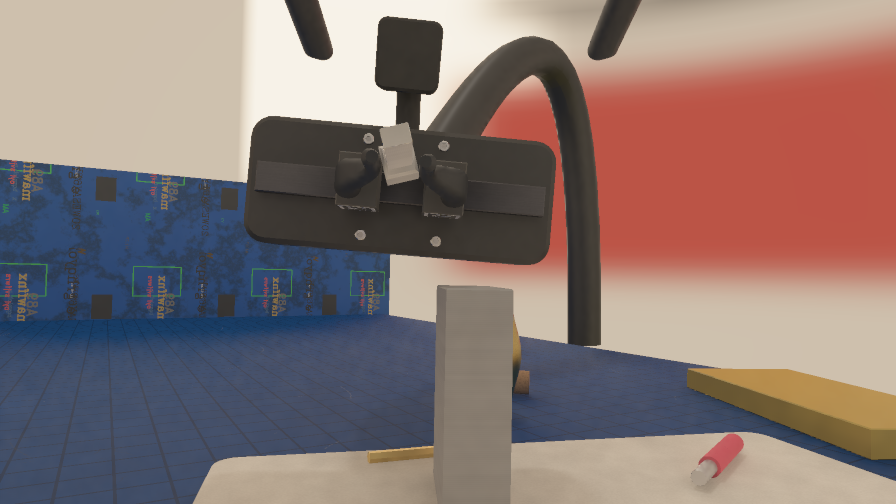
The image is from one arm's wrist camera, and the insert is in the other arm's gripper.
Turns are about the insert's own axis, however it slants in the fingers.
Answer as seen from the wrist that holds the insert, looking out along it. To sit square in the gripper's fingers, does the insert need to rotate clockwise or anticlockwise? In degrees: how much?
anticlockwise, 18°
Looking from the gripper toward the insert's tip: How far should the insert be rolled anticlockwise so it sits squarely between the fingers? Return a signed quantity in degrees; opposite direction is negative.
18
